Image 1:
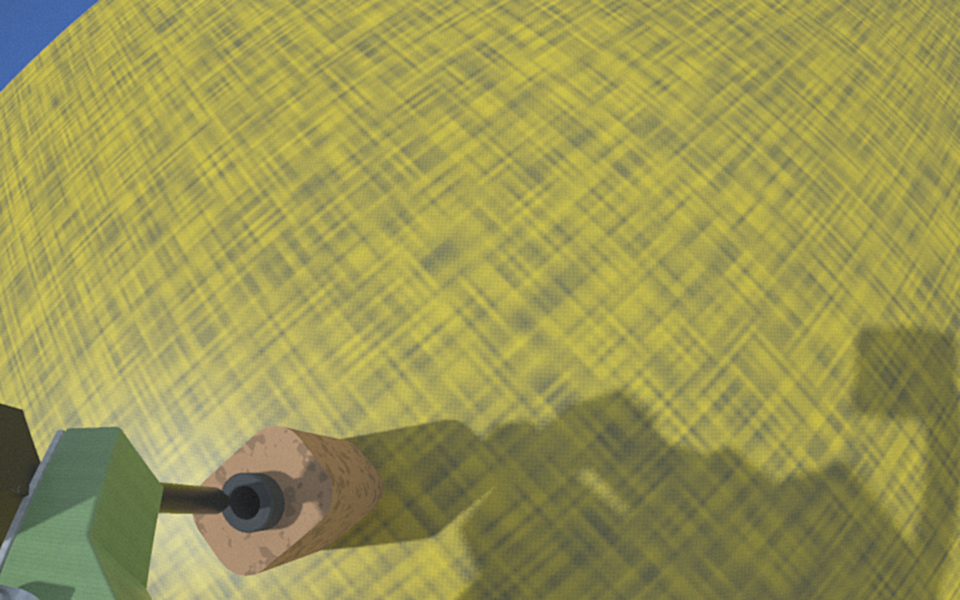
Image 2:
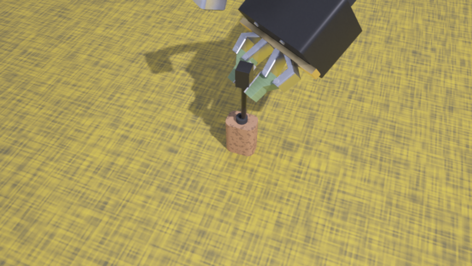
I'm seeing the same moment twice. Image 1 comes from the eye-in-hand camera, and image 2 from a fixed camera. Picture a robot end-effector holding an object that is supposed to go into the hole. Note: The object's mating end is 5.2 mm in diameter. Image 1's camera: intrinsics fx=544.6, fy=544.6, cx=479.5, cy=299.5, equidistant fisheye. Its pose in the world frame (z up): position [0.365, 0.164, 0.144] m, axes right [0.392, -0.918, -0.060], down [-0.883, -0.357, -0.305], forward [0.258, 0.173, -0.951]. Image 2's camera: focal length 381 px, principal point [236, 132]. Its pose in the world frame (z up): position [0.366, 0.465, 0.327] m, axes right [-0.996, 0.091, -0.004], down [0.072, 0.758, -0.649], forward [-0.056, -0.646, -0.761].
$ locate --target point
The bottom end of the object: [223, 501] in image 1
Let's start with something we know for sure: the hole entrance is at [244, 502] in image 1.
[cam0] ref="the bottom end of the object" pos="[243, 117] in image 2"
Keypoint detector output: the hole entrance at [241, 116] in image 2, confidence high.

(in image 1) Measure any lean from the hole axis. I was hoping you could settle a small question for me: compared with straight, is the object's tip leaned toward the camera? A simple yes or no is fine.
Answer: Yes
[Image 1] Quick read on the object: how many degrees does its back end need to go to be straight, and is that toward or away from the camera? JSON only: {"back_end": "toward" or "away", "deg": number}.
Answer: {"back_end": "toward", "deg": 3.6}
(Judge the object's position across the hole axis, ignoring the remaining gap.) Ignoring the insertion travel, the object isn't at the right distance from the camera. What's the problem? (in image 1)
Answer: It's too far from the camera.
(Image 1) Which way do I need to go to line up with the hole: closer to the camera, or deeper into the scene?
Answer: Closer to the camera.
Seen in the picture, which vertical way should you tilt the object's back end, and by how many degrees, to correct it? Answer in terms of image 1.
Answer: Down, 2.9°
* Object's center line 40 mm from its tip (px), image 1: [65, 488]
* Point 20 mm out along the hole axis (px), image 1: [187, 506]
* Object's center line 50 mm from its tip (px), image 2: [244, 82]
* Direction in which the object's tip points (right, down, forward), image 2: [0.01, 0.59, 0.81]
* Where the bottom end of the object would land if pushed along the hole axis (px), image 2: [243, 118]
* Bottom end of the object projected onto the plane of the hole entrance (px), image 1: [228, 500]
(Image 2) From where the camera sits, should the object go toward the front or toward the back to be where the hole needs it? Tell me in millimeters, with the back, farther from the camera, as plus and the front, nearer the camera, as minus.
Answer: +3.2 mm
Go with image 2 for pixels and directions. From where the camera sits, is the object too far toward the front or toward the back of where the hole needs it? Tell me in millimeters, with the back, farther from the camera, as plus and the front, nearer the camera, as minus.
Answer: -3.2 mm
